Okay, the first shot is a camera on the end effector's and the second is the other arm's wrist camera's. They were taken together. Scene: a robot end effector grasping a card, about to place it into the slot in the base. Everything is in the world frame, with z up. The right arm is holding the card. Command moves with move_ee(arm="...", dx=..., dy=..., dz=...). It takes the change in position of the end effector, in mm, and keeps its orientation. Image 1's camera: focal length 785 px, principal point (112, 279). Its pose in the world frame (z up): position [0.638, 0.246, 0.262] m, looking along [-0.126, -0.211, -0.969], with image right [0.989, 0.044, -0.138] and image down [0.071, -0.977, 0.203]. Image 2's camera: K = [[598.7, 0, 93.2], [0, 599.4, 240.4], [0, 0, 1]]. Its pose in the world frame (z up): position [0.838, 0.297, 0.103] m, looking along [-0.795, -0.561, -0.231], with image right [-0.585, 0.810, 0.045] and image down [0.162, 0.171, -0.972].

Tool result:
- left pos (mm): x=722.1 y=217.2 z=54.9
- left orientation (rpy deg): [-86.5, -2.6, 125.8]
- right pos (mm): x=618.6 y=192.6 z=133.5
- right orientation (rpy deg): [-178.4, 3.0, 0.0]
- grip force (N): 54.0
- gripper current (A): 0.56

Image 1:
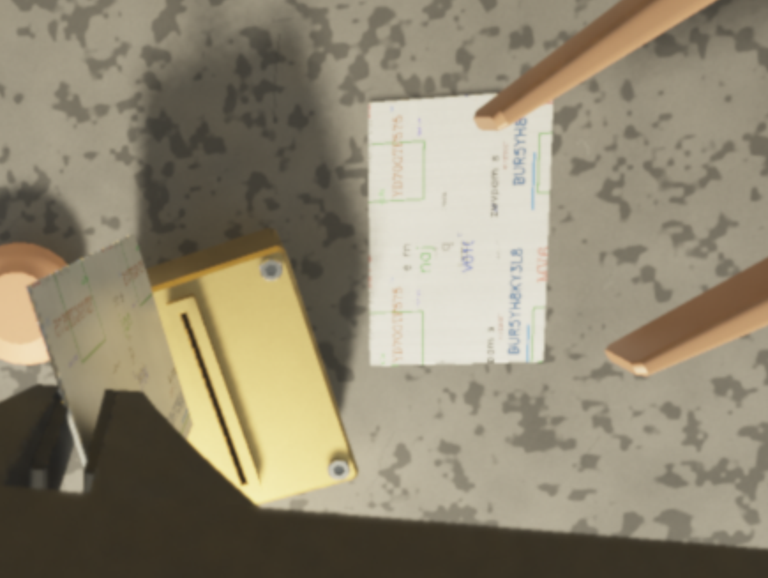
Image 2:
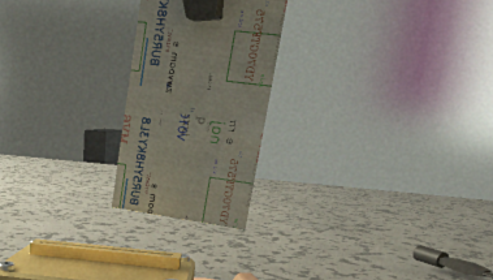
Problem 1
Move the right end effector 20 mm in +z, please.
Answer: move_ee(arm="right", dx=0.0, dy=0.0, dz=20.0)

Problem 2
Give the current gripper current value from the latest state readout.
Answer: 0.56 A

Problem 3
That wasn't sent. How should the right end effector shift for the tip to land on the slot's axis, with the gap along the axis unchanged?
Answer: move_ee(arm="right", dx=15.3, dy=-23.6, dz=0.0)
